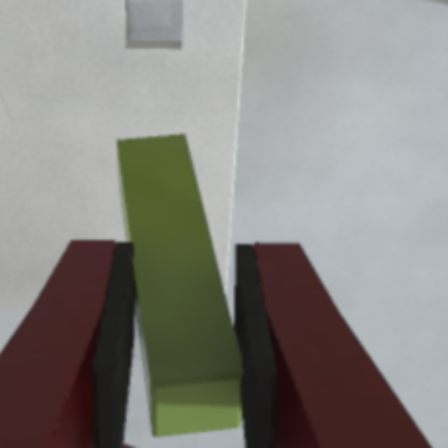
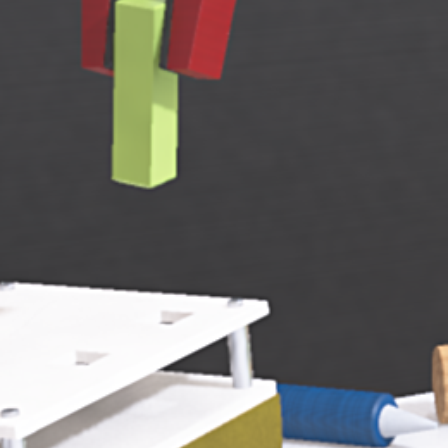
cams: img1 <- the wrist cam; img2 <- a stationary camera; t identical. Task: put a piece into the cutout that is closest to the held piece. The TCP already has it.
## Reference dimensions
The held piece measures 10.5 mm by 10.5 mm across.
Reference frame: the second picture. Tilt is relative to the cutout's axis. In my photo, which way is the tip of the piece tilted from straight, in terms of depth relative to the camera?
Away from the camera
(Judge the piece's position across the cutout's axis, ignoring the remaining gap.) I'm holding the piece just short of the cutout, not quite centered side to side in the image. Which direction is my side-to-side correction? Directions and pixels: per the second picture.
Rightward.
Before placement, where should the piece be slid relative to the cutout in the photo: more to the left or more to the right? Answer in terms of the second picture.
It should be slid more to the right.
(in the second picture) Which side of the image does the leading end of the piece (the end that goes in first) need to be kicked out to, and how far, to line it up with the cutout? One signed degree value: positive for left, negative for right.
-7°
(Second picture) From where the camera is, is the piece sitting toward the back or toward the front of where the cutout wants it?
front
